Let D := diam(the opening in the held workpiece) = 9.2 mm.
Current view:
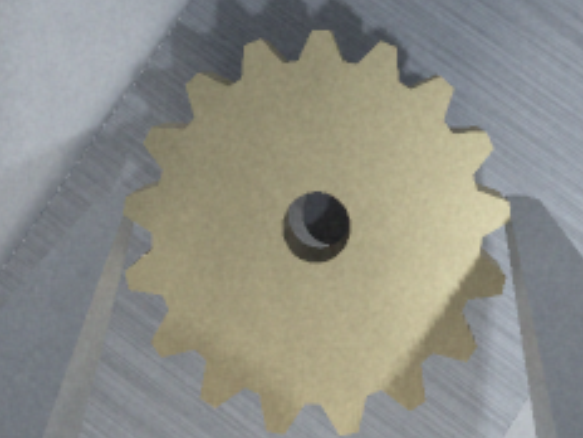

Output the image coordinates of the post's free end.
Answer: (332, 213)

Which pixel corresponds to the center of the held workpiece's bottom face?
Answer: (320, 214)

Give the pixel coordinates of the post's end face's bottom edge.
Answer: (332, 245)

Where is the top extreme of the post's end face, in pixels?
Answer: (333, 181)

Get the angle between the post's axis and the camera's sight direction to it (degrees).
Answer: 9

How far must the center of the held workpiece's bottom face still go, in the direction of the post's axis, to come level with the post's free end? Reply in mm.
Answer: Unclear from nearly end-on: roughly 0 to 5 mm. A look from the side would settle it.

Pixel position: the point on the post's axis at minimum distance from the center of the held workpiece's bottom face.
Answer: (332, 214)

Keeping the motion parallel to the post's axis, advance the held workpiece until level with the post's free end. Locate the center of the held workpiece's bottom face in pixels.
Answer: (320, 212)

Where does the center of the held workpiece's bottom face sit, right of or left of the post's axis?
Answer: Left

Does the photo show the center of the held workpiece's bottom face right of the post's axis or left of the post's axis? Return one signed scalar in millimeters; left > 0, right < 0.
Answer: 2
